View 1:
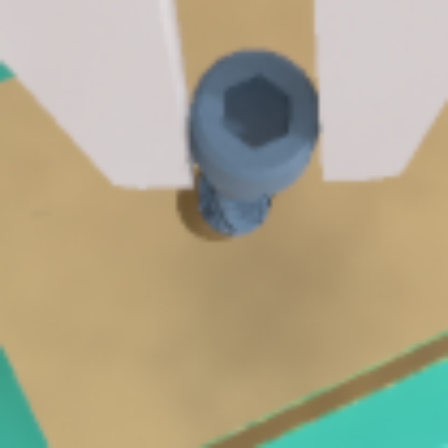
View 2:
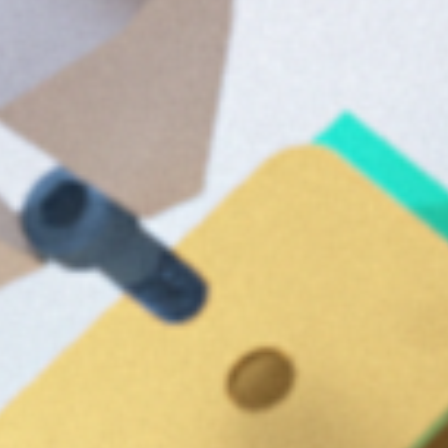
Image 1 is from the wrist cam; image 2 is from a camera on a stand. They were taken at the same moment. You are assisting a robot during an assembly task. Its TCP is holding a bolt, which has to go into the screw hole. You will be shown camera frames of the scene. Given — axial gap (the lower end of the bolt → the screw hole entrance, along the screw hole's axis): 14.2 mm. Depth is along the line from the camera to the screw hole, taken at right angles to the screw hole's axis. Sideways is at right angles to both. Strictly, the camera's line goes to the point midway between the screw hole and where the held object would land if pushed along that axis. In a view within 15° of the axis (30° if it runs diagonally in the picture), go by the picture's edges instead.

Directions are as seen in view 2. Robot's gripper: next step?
Swing the bolt's top 7° to the right, pivoting on its tip. Shift the bolt 1.1 mm to the right and 4.2 mm nearer to the camera. Then guide it straight in.
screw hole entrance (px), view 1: (217, 201)
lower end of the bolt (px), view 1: (233, 200)
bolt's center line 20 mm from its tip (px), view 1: (252, 127)
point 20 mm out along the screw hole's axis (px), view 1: (201, 132)
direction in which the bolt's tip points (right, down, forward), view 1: [-0.12, 0.03, 0.99]
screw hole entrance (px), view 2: (260, 379)
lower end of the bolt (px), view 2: (182, 298)
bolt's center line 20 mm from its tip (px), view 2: (83, 219)
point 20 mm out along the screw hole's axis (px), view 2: (194, 295)
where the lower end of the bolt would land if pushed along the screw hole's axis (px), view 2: (229, 357)
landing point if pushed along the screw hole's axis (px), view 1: (242, 244)
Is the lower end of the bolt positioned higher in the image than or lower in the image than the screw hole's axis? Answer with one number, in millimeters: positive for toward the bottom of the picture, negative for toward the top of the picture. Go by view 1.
+3.8
